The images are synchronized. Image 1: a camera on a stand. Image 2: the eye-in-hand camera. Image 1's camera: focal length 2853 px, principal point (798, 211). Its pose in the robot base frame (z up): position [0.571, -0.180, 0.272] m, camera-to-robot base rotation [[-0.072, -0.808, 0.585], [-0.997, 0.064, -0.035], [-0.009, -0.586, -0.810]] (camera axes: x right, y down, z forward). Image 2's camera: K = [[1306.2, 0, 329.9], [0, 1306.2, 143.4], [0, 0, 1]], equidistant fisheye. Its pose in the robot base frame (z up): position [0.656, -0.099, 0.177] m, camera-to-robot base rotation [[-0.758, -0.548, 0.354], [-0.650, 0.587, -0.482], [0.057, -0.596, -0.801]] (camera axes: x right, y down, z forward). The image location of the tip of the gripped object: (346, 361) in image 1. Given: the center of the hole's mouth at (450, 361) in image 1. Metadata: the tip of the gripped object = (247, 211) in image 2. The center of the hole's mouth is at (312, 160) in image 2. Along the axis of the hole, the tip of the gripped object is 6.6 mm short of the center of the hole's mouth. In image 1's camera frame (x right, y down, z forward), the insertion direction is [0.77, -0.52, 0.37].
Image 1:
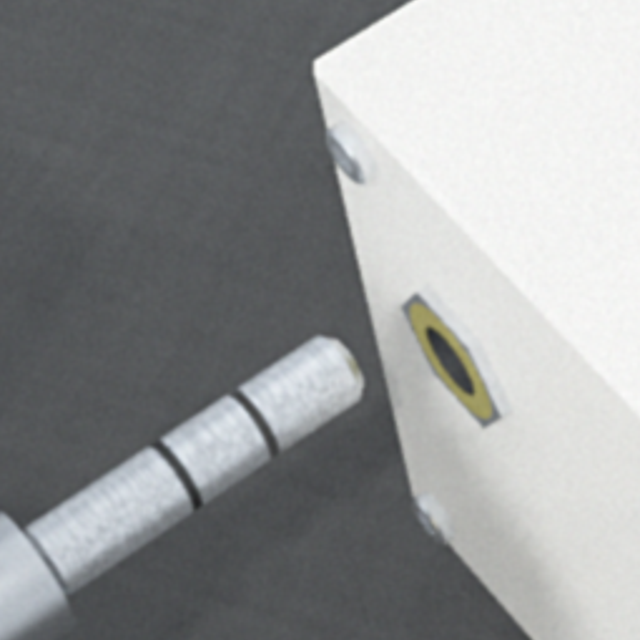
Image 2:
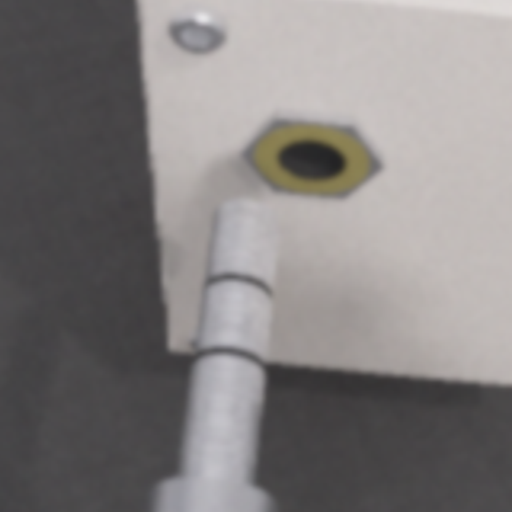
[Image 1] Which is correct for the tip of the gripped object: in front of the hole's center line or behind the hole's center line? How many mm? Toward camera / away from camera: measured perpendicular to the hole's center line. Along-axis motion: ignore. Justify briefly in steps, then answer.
Image 1: tip at (346, 361), hole at (450, 361)
Image 2: tip at (247, 211), hole at (312, 160)
Let g be the gap along the axis, d the offset away from image 1's camera, and s the offset downward in image 1
s ≈ -4.7 mm
In image 1 it looks 7.1 mm out along the axis: 0.97 g + 0.25 d = 7.1
In image 2 it looks -5.6 mm across the axis (right is positive): -0.5 d + 0.86 s = -5.6
Solving: g = 6.5 mm, d = 3.1 mm
Answer: Behind, 3.1 mm
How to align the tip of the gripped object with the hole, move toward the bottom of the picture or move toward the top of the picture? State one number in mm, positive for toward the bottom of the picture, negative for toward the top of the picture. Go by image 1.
4.7
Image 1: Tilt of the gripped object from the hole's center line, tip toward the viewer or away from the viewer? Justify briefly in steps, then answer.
If it were straight, the gripped object would be seen about 77° from end-on
It's seen about 75° from end-on
Its tail end leans 77 - 75 = 2° toward the viewer, so its tip points away from the viewer
Answer: Away
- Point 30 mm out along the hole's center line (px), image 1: (142, 568)
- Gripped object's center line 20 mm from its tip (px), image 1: (143, 497)
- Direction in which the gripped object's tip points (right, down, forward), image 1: [0.75, -0.52, 0.40]
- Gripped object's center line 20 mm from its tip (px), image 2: (225, 398)
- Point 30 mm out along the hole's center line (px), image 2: (280, 442)
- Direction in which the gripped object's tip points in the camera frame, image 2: [0.06, -0.78, 0.62]
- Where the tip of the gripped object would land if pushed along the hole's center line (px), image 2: (255, 155)
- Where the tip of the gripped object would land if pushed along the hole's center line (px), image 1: (411, 319)
